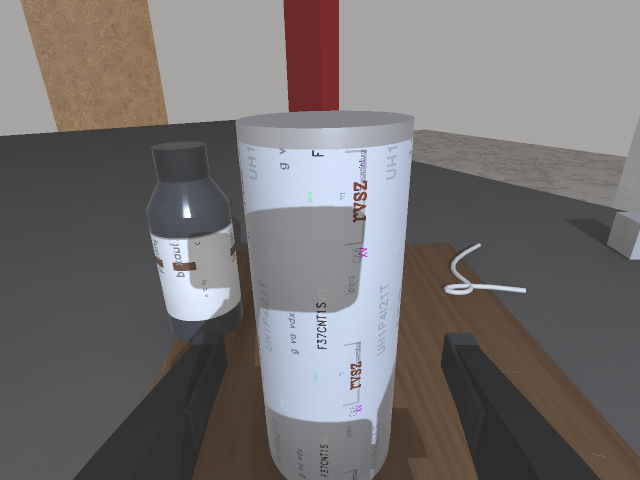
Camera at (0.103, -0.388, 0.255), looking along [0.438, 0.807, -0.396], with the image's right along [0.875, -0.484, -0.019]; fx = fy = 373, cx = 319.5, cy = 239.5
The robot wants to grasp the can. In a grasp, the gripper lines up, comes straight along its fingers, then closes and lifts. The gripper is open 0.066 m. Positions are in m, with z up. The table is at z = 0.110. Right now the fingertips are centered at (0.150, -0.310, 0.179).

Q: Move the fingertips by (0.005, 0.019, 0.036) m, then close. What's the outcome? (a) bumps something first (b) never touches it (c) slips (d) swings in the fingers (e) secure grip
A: e
